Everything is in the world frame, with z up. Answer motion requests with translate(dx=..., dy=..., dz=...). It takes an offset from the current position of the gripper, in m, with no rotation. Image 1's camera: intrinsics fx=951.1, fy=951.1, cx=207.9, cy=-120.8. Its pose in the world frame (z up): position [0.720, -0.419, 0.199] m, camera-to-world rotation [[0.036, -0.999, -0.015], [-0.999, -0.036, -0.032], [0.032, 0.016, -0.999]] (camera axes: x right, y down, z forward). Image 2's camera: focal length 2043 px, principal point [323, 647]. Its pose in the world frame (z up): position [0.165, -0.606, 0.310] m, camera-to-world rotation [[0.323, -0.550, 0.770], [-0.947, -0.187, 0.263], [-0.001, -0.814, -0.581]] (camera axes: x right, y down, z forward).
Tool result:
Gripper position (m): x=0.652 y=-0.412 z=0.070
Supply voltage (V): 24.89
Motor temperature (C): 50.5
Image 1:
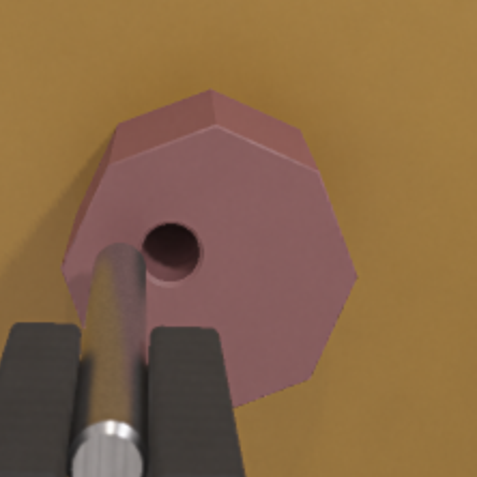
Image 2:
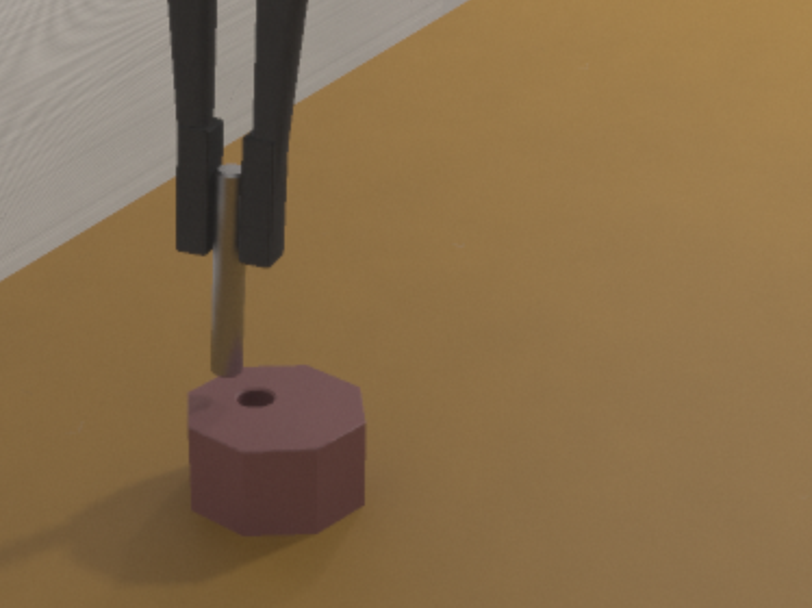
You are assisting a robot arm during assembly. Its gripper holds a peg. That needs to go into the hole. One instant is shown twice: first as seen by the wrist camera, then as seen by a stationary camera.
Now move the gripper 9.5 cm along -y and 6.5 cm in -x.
translate(dx=-0.065, dy=-0.095, dz=0.000)
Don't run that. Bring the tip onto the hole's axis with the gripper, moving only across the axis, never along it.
translate(dx=0.000, dy=-0.009, dz=0.000)
